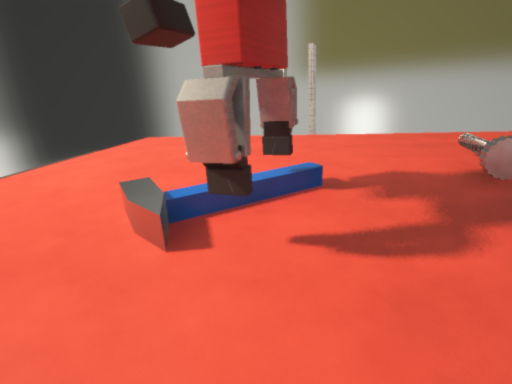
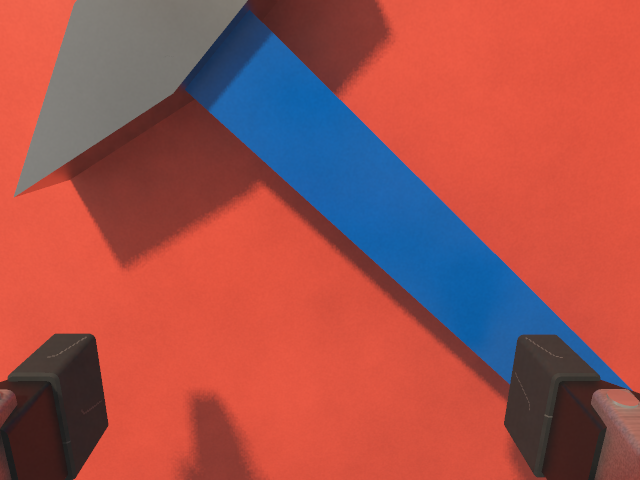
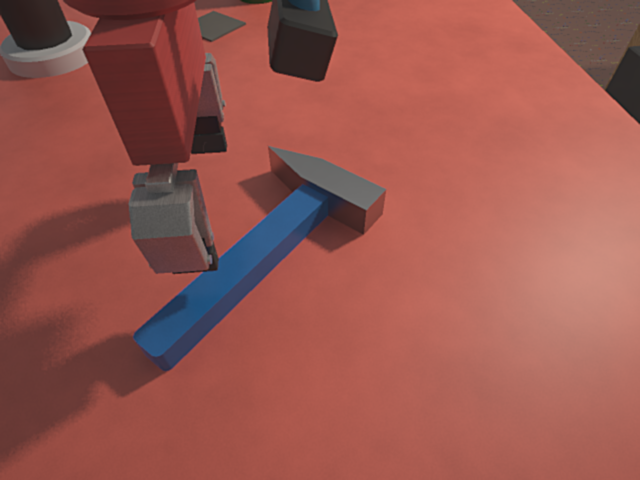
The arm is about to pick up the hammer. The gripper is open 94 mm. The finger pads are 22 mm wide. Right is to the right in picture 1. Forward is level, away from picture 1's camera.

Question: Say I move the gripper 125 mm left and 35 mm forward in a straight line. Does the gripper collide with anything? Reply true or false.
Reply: false
